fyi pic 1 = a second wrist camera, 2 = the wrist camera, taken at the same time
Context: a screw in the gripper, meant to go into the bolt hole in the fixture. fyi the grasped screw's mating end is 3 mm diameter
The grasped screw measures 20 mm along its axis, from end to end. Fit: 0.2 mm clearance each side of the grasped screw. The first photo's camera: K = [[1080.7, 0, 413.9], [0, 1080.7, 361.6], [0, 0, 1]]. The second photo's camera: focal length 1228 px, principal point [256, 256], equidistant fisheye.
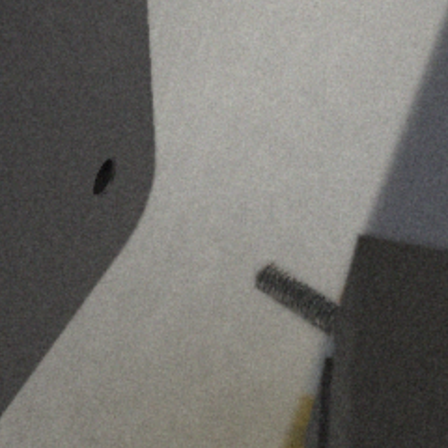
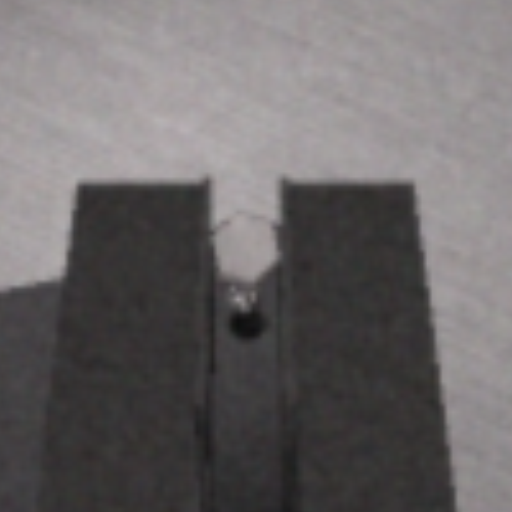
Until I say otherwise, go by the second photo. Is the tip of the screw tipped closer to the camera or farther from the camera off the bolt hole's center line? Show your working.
Tip at [243, 292]
10 mm back along its center line: [244, 272]
If it were straight, that would be at [243, 243]
The difference has a component of 26.9 px closer to the camera
At about 12.2 px/mm, that's 26.9 / 12.2 = 2.2 mm
Its back end leans asin(2.2 / 10) = 13° that way, so its tip points farther from the camera
Answer: Farther
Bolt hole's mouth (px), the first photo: [105, 178]
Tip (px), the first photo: [263, 274]
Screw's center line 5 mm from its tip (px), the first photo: [310, 304]
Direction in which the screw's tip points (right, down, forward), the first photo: [-0.82, -0.53, 0.21]
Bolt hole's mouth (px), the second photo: [247, 322]
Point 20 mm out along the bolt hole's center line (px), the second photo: [248, 237]
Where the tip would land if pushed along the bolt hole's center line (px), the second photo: [243, 357]
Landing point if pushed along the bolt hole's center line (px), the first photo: [83, 196]
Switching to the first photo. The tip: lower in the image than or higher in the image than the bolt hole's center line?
Lower
